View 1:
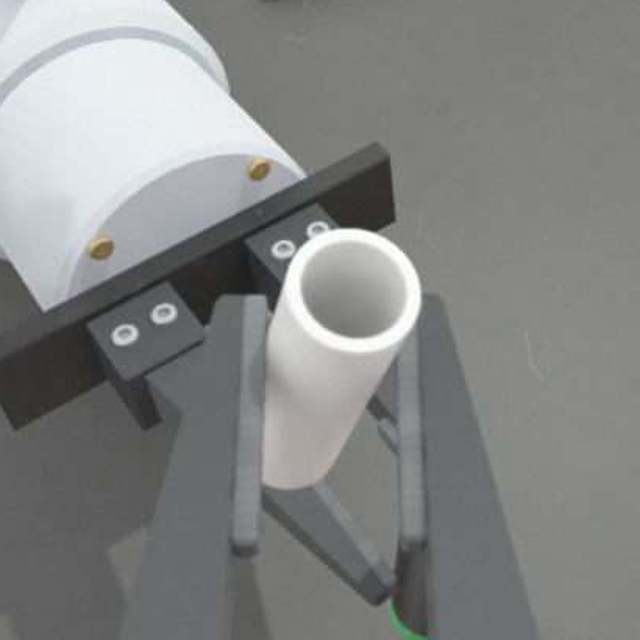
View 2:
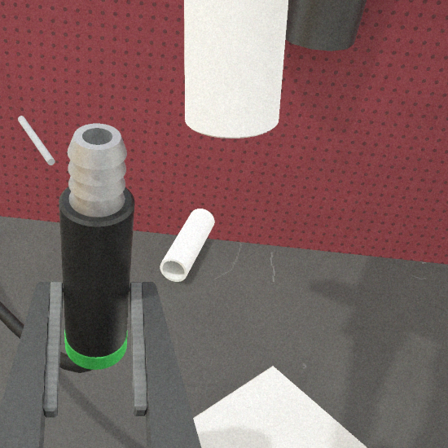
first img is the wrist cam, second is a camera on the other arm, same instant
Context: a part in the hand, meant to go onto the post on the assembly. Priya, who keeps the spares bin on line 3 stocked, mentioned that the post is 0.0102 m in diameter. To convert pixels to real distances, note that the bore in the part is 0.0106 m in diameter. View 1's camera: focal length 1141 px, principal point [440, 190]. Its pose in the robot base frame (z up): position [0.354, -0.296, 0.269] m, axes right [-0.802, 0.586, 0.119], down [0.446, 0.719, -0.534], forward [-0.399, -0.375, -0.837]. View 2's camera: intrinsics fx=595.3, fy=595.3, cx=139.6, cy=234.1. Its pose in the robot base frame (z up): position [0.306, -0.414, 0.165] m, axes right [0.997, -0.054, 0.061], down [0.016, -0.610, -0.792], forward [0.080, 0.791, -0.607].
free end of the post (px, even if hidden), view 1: [458, 475]
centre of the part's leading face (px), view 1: [287, 439]
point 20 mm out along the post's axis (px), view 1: [472, 410]
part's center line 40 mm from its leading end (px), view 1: [346, 305]
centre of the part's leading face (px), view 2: [231, 120]
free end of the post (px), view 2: [97, 136]
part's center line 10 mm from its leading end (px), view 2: [233, 48]
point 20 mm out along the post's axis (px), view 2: [98, 18]
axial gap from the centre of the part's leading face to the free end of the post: 1.1 cm
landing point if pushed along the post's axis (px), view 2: [219, 185]
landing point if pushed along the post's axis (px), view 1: [290, 475]

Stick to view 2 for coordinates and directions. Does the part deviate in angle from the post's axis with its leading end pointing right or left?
right

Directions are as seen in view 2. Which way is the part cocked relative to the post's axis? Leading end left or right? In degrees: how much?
right, 6.4°

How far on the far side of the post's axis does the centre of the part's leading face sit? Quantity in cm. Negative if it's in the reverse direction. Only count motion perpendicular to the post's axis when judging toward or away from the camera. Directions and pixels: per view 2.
-1.1

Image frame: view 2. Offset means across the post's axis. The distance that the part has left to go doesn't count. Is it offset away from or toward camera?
Toward

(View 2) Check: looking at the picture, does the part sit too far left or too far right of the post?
Too far right

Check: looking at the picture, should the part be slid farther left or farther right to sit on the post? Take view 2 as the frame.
Farther left

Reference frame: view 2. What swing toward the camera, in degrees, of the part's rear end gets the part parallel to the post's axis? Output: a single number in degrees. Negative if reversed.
9.6

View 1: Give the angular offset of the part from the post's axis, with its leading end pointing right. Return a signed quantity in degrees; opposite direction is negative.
-10.6

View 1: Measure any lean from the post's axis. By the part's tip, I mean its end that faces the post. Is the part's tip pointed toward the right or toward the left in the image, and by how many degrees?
Toward the left, 10.6°
